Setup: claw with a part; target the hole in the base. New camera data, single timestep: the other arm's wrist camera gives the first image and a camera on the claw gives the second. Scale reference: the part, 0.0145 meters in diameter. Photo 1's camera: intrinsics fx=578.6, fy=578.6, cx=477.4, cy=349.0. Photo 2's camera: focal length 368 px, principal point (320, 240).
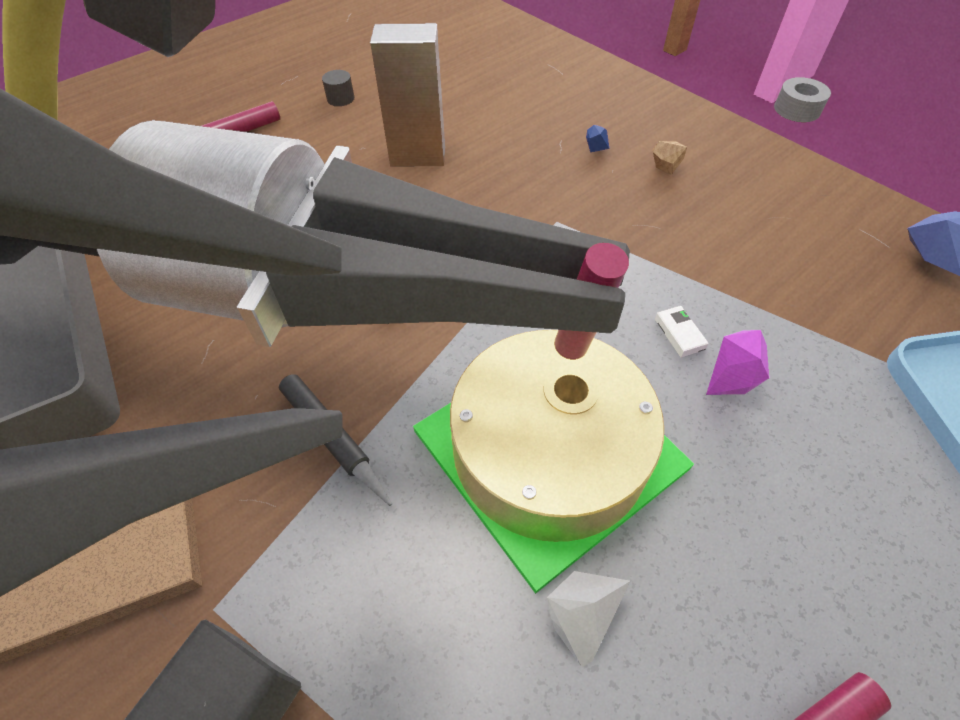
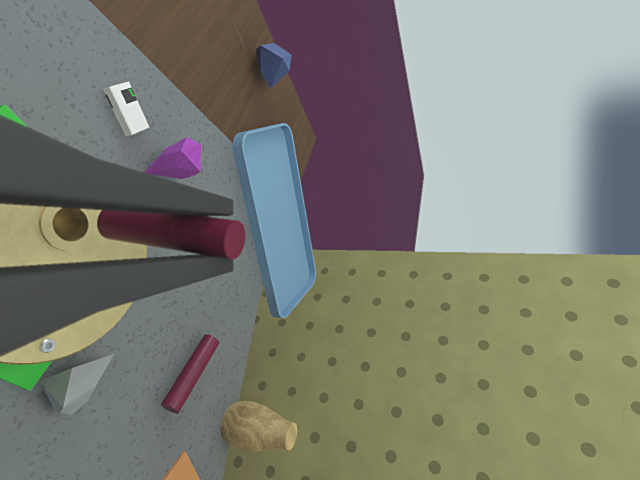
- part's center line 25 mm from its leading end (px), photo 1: (584, 313)
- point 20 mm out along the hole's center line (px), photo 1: (576, 364)
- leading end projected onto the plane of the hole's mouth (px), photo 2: (62, 223)
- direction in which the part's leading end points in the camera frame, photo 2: [-0.94, -0.13, 0.31]
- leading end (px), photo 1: (571, 344)

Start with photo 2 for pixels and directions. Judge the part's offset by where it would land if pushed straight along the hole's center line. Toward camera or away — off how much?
3.9 mm toward the camera.
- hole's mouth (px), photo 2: (71, 223)

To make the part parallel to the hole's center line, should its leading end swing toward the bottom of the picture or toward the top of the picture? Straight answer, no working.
down

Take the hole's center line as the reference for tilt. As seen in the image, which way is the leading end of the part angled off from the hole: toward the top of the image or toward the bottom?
top
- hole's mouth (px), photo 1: (571, 389)
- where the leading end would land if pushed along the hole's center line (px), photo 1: (562, 387)
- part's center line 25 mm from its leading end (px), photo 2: (161, 229)
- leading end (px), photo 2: (112, 222)

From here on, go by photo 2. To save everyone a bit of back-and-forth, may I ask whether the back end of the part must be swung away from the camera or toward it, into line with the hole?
Toward
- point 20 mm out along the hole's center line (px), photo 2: (100, 223)
